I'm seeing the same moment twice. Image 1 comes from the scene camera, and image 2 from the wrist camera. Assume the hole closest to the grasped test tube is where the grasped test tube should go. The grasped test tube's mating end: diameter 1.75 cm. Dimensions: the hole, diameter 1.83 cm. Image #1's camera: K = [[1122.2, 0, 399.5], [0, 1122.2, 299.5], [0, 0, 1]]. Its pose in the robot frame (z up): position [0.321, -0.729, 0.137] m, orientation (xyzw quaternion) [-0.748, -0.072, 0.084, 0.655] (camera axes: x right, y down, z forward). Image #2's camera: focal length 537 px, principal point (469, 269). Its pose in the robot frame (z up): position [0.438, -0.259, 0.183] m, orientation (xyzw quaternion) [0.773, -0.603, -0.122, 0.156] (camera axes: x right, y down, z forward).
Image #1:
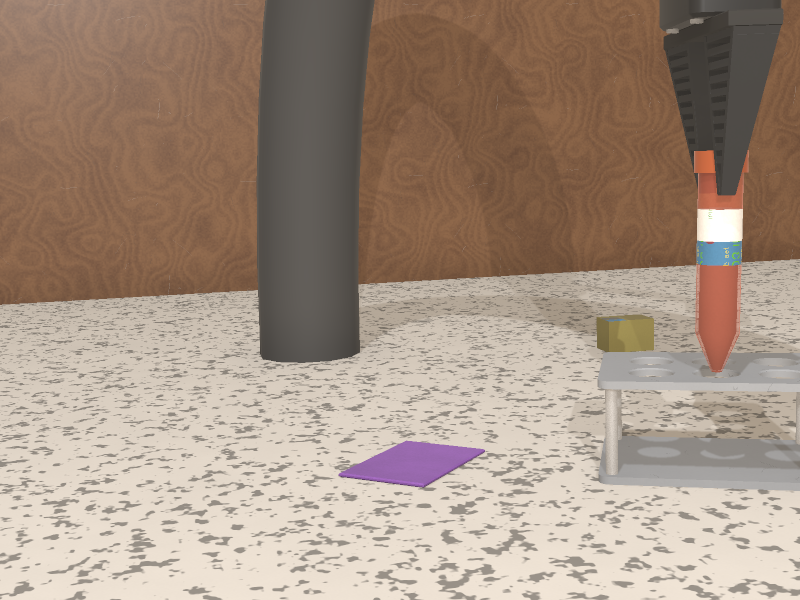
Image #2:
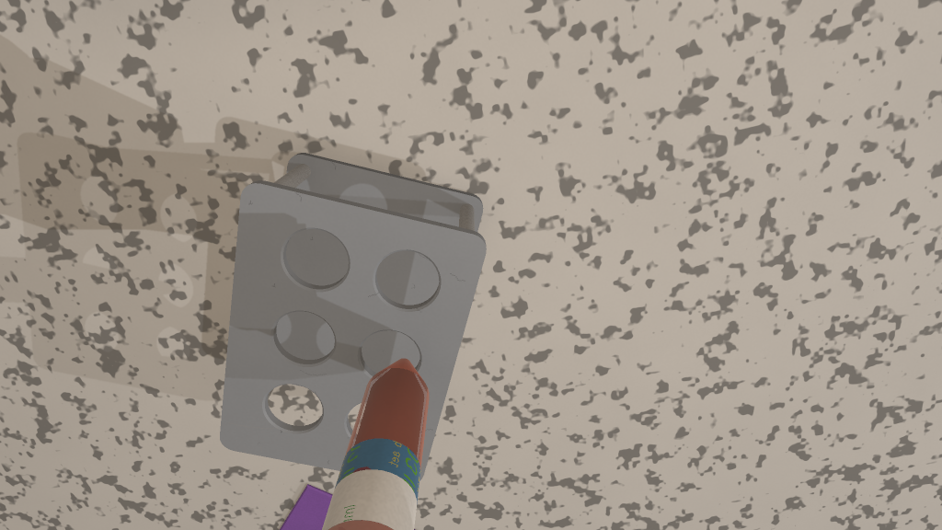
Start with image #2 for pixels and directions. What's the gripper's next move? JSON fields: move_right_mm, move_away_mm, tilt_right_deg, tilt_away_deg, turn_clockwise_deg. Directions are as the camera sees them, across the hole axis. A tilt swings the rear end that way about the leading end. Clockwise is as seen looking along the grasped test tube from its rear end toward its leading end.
{"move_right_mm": -4.6, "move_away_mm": -0.2, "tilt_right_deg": 0, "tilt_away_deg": 1, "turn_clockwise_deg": 0}
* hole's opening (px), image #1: (716, 373)
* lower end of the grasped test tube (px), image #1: (716, 371)
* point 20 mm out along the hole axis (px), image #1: (716, 325)
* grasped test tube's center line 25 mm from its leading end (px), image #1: (717, 310)
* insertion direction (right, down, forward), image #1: [0.03, 0.99, 0.13]
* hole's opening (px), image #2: (389, 357)
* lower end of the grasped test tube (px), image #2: (403, 364)
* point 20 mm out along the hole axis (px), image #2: (379, 398)
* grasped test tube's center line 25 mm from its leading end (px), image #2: (392, 416)
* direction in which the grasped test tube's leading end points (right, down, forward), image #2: [0.00, -0.37, 0.93]
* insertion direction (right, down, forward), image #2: [0.00, -0.39, 0.92]
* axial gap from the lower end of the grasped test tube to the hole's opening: 1.7 mm
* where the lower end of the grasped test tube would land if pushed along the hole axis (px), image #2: (404, 361)
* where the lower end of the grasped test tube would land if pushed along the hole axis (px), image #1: (716, 375)
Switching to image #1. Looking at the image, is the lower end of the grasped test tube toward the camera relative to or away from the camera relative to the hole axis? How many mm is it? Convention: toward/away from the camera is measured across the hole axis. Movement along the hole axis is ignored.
4.6 mm toward
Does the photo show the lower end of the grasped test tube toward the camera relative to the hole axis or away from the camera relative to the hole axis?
toward
